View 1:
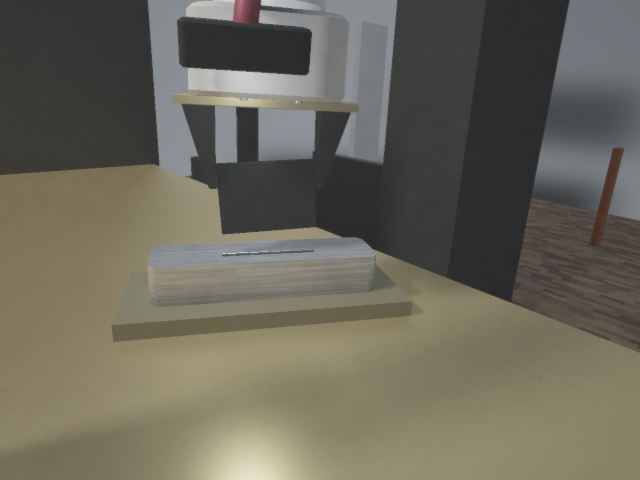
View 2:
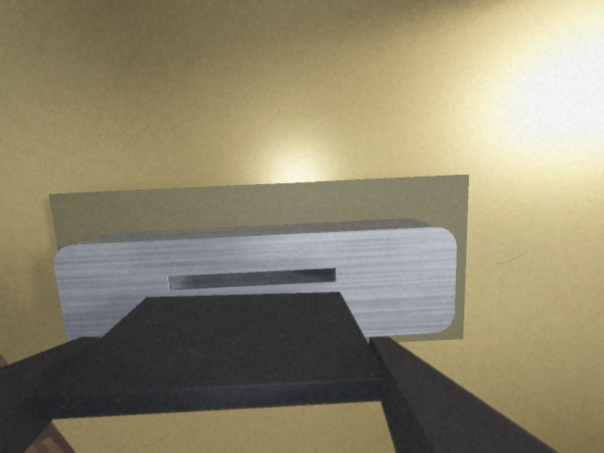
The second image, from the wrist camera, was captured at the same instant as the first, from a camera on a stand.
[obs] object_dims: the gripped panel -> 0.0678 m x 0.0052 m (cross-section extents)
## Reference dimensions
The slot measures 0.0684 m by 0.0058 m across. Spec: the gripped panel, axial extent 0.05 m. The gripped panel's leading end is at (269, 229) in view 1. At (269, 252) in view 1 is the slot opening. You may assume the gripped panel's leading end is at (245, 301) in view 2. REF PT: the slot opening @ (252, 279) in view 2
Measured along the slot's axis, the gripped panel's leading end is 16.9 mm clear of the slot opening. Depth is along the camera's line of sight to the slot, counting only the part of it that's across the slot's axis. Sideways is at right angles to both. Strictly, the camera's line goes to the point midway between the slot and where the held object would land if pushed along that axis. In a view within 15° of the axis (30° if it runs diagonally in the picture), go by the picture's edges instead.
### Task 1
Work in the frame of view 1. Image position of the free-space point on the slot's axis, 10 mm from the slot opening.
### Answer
(269, 239)

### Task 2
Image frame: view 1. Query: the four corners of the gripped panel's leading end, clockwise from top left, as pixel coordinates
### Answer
(221, 232), (314, 225), (316, 227), (221, 234)

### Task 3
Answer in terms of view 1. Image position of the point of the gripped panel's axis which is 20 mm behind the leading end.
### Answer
(268, 203)

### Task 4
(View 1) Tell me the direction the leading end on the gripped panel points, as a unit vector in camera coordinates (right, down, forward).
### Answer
[0.02, 0.94, 0.33]

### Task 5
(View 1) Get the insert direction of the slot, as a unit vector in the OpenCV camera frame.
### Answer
[-0.04, 0.95, 0.32]

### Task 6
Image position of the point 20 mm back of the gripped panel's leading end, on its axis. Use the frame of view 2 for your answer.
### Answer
(238, 327)

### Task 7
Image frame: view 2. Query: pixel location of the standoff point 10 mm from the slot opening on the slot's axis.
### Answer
(248, 287)

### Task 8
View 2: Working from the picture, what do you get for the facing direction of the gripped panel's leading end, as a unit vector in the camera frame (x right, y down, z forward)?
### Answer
[-0.08, -0.15, 0.99]

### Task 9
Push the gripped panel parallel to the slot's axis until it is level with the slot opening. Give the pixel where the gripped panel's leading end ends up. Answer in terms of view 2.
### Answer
(252, 284)

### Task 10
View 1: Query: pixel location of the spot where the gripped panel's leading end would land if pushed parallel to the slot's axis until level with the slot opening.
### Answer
(269, 251)

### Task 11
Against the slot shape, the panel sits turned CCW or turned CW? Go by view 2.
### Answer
CW

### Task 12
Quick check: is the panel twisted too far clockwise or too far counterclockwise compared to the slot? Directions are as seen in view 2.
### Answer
clockwise

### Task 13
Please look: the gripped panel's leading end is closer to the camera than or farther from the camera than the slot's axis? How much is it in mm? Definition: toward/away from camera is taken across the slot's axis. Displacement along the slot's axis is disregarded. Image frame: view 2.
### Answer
2.2 mm farther

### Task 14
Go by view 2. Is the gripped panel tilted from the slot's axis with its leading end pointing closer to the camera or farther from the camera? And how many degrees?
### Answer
1 degree farther

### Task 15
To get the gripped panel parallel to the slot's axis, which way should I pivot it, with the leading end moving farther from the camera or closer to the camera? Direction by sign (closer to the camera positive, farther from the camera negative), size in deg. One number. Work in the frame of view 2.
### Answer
1

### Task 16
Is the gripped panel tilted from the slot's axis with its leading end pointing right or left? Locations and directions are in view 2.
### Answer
Left

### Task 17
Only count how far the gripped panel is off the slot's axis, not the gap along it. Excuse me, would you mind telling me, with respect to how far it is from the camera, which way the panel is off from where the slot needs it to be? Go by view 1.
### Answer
Too far from the camera

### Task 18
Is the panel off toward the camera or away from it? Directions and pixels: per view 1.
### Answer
away
